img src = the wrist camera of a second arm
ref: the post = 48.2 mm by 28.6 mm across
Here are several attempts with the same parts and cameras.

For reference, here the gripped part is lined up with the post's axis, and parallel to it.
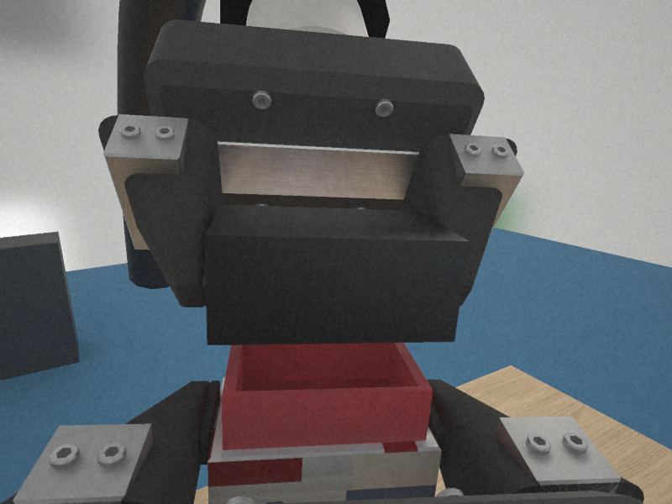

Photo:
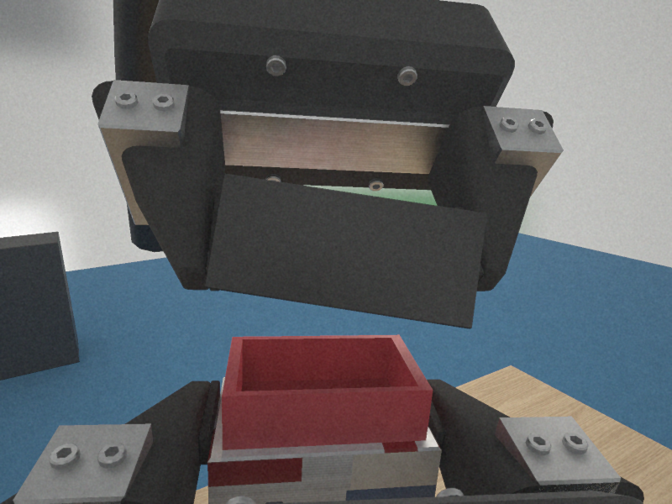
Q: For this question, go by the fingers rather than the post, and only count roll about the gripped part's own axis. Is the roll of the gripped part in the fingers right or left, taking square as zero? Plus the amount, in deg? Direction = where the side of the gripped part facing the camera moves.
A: 9° left
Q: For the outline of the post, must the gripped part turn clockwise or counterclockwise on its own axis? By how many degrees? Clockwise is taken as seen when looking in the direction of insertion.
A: 10° counterclockwise
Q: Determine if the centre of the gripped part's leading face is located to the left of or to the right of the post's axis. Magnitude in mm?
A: 2.6 mm right

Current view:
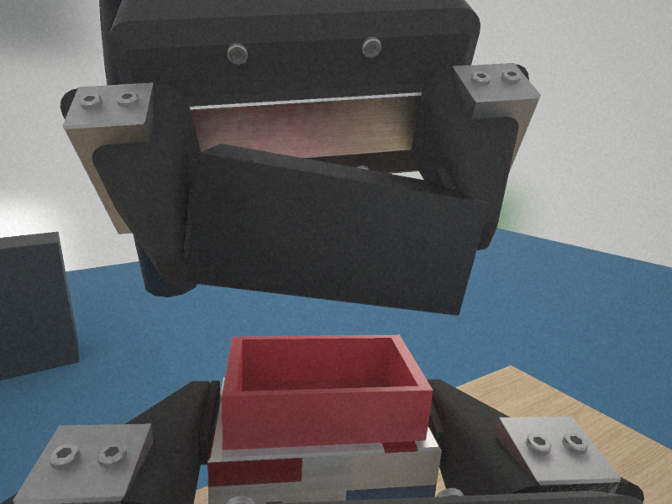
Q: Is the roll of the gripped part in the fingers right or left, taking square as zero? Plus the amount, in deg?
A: 0°
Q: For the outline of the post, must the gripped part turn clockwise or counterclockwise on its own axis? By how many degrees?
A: 0°
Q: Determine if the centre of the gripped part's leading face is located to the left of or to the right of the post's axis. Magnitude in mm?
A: 1.9 mm left

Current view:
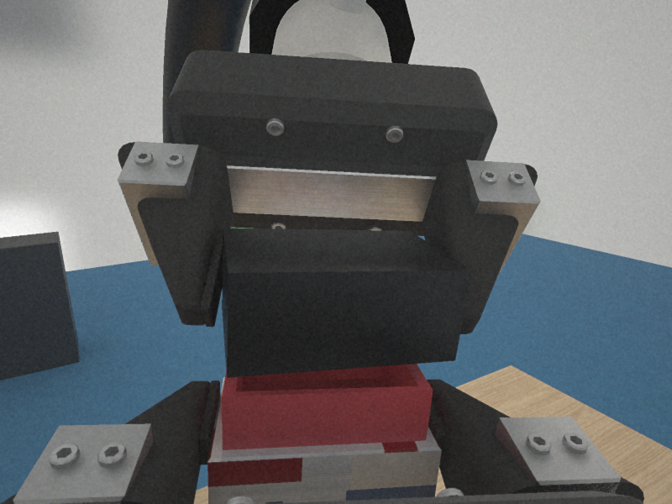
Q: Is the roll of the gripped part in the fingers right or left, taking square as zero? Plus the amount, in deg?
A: 13° right
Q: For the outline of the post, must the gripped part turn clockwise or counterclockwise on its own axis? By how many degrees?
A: 7° clockwise
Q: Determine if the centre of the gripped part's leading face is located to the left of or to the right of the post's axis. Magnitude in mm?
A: 1.3 mm right

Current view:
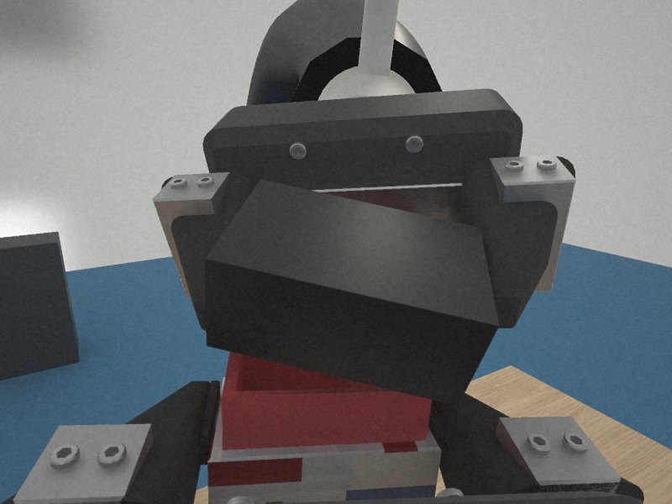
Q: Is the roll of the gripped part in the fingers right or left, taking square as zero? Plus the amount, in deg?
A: 5° left
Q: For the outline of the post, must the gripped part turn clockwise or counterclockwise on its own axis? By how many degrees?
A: 15° counterclockwise
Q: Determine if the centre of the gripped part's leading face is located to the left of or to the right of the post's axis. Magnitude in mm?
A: 4.0 mm right

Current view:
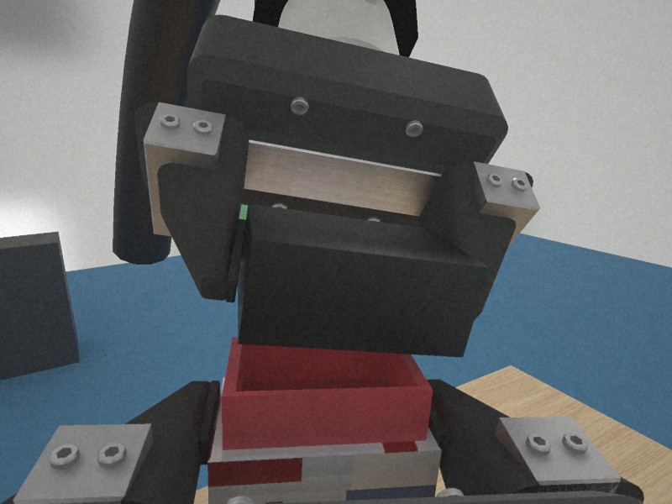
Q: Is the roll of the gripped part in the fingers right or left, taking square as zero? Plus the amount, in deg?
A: 4° right
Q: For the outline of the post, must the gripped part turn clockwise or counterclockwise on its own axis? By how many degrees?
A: 4° clockwise
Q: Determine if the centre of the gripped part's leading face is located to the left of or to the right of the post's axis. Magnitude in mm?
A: 3.9 mm right
